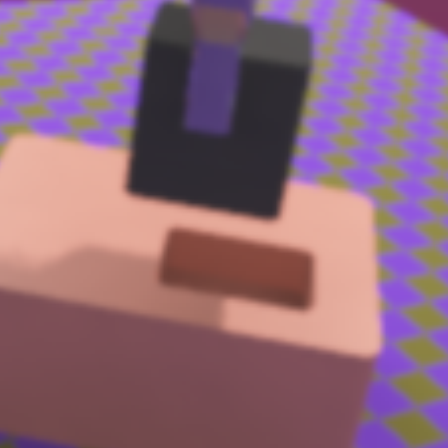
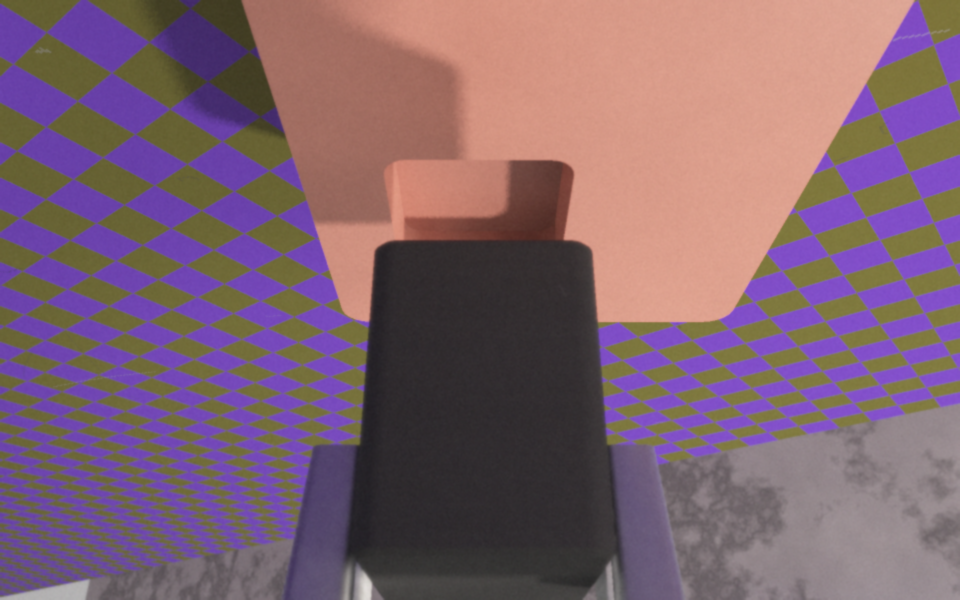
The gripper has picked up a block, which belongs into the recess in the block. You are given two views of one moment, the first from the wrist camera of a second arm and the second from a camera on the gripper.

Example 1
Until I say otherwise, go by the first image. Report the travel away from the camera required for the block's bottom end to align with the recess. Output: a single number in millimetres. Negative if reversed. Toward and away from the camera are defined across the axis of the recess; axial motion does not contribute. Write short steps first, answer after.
The first image: leading end at [205, 183], recess at [237, 267]
The second image: leading end at [483, 305], recess at [479, 230]
Let g be the gap along the axis, d the offset away from the first image's camera, and s the offset to the right in the first image
s ≈ -11.2 mm
In the first image it looks 17.8 mm out along the axis: 0.86 g + 0.51 d + 0.01 s = 17.8
In the second image it looks 0.6 mm across the axis (right is positive): 1.0 d - 0.01 s = 0.6
Solving: g = 20.5 mm, d = 0.5 mm
Answer: -0.5
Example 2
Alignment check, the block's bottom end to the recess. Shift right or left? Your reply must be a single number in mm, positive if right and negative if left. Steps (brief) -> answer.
Leading end at [205, 183], recess at [237, 267]
Gap along the axis ≈ 20.6 mm
Pushed straight in, it lands at [192, 257]
Its miss has a component of 46.6 px left
Scale that way ≈ 4.16 px/mm
Offset = 46.6 / 4.16 = 11.2 mm
Answer: 11.2
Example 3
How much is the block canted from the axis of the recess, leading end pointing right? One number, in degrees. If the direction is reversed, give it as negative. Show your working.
Leading end at [205, 183]
10 mm back along its center line: [212, 145]
If it were straight, that would be at [212, 145]
The difference has a component of 0.0 px left
At about 4.34 px/mm, that's 0.0 / 4.34 = 0.0 mm
Its tail end leans asin(0.0 / 10) = 0° that way
Answer: 0
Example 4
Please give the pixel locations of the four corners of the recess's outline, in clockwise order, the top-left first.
[168, 224], [315, 251], [314, 314], [153, 284]
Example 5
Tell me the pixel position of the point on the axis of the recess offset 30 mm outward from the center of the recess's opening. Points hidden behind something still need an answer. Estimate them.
[259, 157]
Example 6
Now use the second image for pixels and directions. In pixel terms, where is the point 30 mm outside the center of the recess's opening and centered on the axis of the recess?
[478, 395]
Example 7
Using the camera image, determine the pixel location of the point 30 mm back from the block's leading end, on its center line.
[483, 513]
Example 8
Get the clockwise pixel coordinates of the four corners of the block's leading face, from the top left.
[377, 239], [589, 239], [564, 356], [402, 356]
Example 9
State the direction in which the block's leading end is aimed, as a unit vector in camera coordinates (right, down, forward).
[0.00, -0.88, 0.48]
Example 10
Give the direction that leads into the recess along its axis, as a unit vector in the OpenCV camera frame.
[0.00, -0.88, 0.48]
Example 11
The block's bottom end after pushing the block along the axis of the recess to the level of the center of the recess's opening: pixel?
[483, 190]
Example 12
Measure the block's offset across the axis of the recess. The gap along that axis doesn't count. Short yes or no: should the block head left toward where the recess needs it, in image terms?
Yes
